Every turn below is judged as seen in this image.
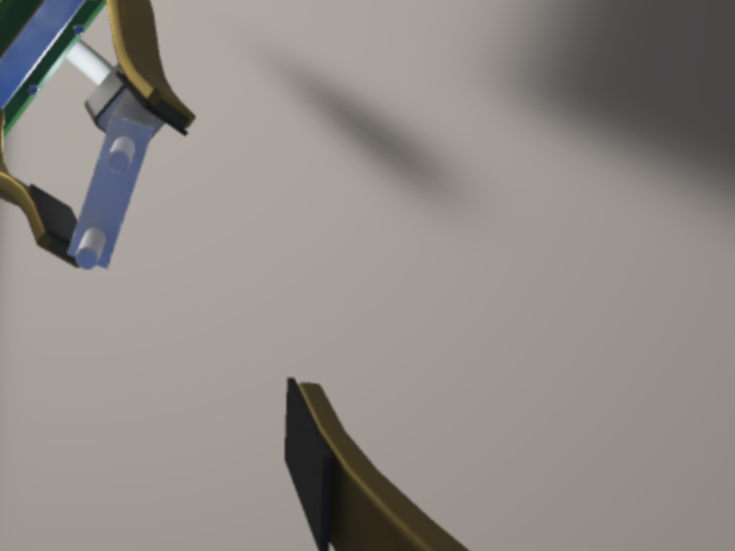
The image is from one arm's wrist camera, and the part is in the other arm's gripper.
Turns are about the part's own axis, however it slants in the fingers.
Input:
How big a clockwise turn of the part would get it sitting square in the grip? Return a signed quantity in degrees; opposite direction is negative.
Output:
19

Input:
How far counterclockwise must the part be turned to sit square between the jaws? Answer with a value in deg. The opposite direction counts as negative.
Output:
-19
